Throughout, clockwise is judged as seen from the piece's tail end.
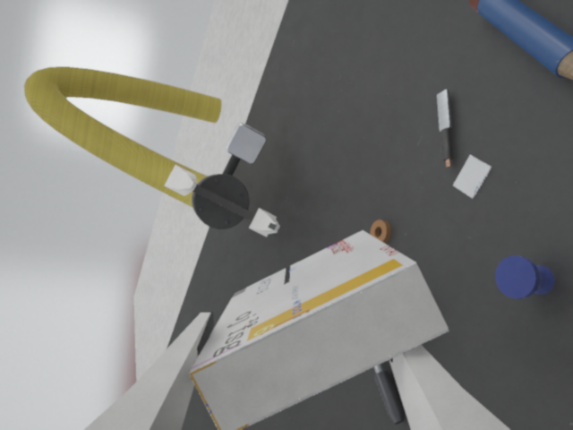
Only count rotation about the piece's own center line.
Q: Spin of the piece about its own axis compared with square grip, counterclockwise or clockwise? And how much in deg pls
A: counterclockwise, 25.9 deg
